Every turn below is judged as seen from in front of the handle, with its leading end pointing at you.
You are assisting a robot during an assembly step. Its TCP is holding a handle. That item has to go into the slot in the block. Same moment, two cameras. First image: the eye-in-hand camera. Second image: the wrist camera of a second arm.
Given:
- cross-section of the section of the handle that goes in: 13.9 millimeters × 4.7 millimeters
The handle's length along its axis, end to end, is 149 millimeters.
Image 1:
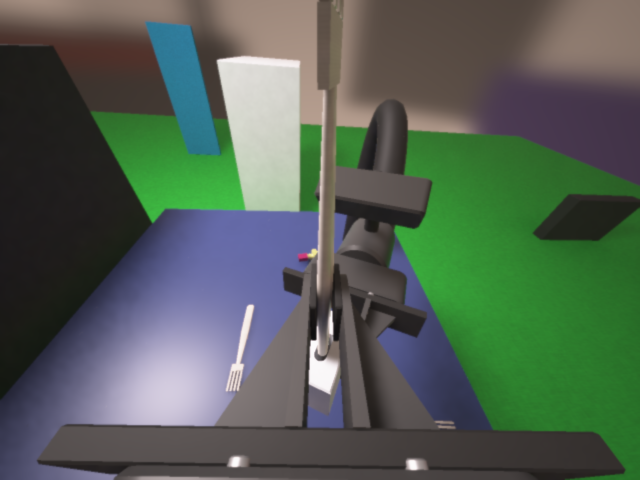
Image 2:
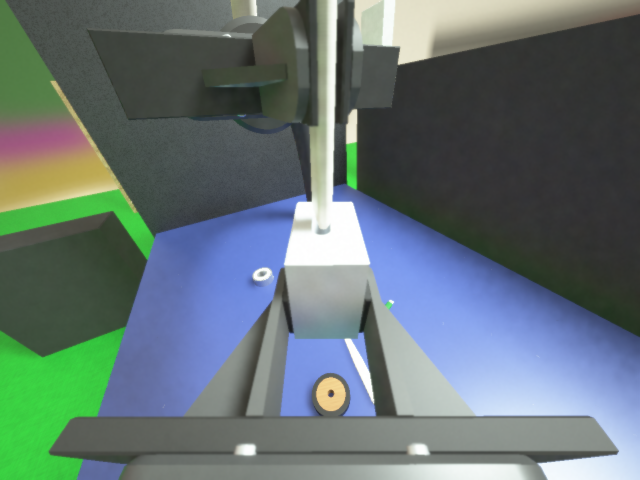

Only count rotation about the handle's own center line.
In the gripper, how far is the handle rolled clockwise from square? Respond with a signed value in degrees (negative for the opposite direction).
-9
